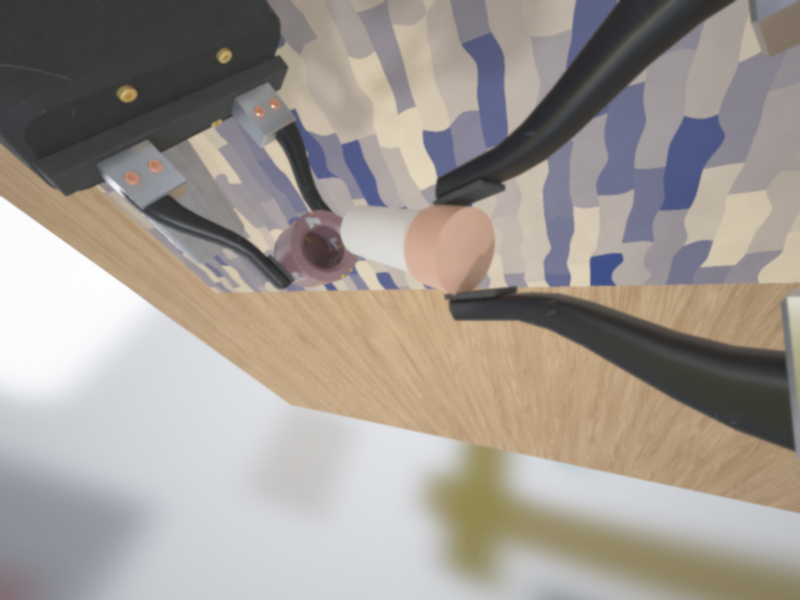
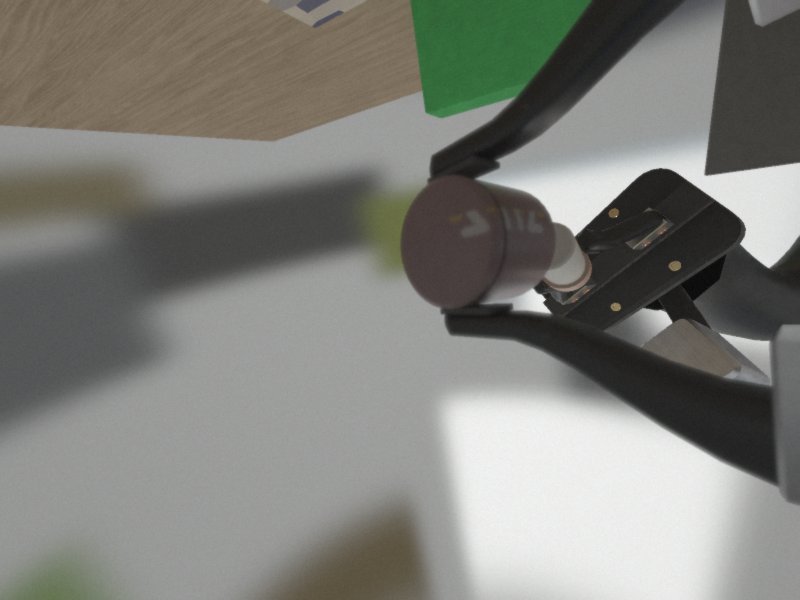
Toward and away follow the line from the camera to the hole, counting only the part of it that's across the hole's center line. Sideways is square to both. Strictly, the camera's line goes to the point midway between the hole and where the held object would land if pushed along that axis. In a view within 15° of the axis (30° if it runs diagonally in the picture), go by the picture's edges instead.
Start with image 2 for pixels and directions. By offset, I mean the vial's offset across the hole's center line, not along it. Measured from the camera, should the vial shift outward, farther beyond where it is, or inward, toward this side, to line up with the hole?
Inward

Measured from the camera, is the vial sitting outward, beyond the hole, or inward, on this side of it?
Outward

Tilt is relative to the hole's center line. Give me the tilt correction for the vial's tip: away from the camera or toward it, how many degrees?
Away from the camera, 14°

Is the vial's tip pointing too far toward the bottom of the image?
No
